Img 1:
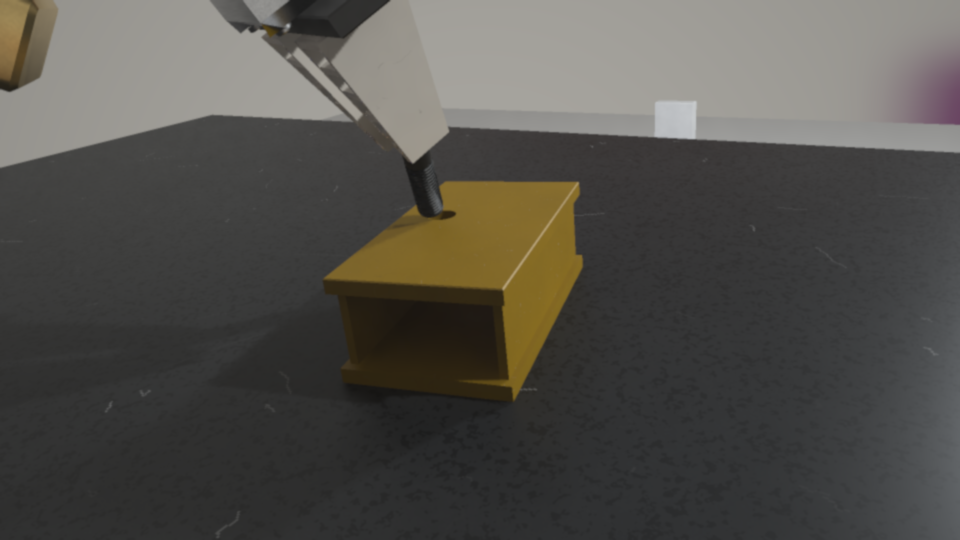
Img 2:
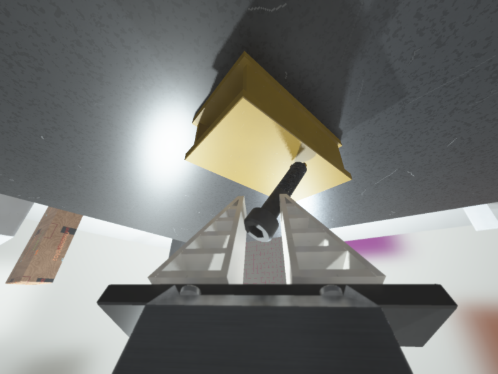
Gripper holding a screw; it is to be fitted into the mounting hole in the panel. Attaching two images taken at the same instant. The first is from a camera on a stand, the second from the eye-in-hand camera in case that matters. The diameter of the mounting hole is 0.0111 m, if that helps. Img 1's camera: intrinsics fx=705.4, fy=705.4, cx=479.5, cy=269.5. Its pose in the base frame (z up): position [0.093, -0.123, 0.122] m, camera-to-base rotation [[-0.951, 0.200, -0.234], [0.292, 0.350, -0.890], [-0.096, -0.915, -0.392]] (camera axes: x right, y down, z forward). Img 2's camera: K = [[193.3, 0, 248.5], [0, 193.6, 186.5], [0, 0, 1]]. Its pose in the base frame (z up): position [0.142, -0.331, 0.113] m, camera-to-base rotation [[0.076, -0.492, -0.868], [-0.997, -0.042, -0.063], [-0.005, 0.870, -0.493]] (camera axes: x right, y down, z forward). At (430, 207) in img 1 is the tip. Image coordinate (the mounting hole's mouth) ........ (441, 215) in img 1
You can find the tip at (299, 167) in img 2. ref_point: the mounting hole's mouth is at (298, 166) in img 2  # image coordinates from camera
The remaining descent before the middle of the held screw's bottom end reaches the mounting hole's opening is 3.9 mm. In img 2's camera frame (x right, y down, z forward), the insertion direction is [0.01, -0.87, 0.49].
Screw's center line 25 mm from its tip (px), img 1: (419, 164)
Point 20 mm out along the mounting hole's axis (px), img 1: (435, 163)
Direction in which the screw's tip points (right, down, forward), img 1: [0.10, 0.53, 0.85]
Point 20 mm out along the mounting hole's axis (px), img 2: (302, 193)
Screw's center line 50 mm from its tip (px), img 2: (261, 224)
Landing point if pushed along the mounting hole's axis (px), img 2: (298, 163)
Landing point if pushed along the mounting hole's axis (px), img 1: (432, 217)

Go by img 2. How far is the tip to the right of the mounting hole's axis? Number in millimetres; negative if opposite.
1

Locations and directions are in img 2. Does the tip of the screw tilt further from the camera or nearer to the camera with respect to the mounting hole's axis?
Further

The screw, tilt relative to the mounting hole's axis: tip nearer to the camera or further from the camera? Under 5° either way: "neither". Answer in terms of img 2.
Further

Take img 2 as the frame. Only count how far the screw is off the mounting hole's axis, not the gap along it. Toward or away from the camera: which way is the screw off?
Toward the camera

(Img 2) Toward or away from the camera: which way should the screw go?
Away from the camera

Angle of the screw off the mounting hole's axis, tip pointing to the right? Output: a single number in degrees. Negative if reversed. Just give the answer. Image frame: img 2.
26

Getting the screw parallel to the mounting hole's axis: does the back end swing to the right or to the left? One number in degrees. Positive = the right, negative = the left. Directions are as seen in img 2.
26
